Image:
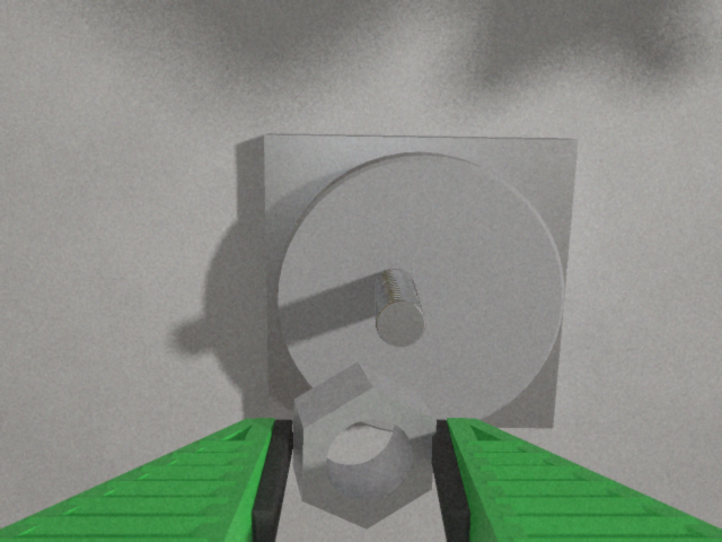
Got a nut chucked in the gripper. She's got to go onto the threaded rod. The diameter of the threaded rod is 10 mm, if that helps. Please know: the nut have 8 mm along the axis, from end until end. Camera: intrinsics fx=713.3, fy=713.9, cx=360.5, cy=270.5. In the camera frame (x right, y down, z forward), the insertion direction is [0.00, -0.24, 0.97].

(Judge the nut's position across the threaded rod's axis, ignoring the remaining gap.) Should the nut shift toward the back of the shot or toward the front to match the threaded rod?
Toward the back

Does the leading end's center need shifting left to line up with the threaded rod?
No

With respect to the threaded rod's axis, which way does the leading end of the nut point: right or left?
Left
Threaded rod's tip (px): (400, 324)
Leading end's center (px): (354, 427)
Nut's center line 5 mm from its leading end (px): (363, 446)
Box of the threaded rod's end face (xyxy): [376, 300, 425, 347]
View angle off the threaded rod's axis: 19 degrees
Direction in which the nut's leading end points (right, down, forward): [-0.22, -0.24, 0.94]
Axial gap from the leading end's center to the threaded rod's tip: 47 mm
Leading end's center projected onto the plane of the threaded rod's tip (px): (356, 317)
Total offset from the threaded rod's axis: 9 mm
